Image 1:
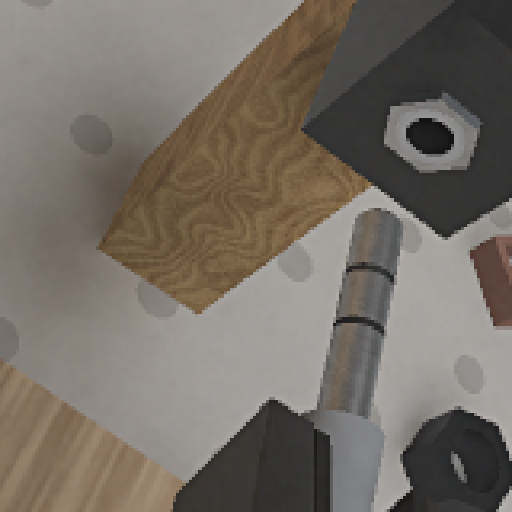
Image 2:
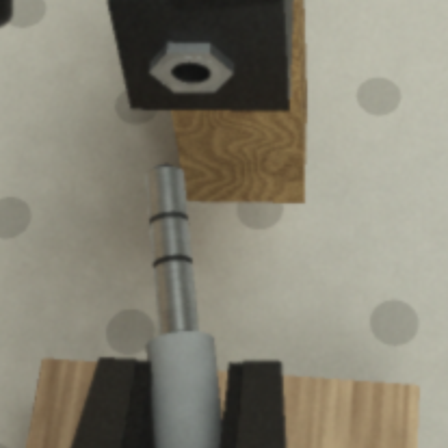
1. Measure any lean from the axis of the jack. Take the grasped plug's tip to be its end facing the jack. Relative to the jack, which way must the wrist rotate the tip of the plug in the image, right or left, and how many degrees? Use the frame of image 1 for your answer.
Right, 6.0 degrees
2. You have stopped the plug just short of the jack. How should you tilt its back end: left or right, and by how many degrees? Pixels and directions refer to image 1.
Left, 6.0°
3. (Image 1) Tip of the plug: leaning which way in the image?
Left
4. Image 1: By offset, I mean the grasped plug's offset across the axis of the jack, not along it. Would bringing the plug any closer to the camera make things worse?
Yes
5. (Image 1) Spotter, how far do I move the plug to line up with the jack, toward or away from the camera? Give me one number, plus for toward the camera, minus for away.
-1.4 mm
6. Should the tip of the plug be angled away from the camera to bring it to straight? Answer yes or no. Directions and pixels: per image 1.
yes
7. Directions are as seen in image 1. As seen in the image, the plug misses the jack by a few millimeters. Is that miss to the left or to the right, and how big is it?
To the left, 2.9 mm
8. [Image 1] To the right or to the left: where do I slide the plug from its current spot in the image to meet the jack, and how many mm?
To the right, 2.9 mm
